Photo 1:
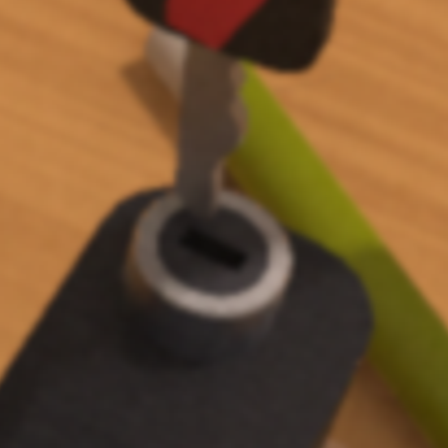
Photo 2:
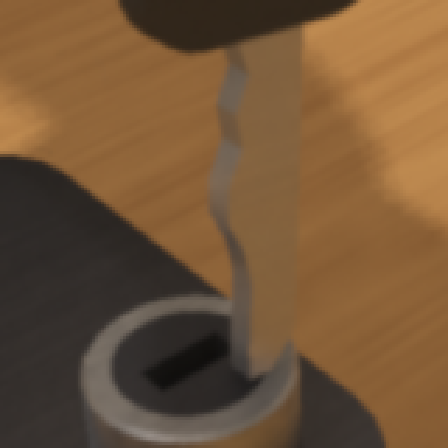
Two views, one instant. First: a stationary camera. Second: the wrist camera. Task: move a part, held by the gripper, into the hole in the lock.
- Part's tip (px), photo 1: (205, 210)
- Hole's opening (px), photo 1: (213, 249)
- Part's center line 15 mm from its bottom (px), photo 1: (213, 127)
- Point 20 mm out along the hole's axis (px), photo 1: (250, 141)
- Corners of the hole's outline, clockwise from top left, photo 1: (188, 225), (250, 255), (238, 274), (176, 244)
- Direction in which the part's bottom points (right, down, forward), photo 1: [0.07, 0.54, 0.84]
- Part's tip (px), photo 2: (250, 367)
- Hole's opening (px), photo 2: (189, 361)
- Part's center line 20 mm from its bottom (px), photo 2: (254, 147)
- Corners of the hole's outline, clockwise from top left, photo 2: (140, 373), (215, 331), (238, 350), (162, 392)
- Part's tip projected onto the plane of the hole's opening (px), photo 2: (251, 371)
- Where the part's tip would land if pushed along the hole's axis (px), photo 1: (204, 211)
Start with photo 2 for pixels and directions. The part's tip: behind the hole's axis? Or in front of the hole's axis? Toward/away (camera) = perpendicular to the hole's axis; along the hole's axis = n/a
In front
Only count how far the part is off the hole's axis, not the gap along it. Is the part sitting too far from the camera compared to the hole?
No
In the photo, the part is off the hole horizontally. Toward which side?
The right side
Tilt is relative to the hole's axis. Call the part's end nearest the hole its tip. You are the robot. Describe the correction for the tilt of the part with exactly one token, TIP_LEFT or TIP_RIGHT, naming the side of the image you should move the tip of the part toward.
TIP_RIGHT
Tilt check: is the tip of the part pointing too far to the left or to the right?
left
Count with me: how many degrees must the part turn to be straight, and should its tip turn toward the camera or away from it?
7 degrees, away from the camera.
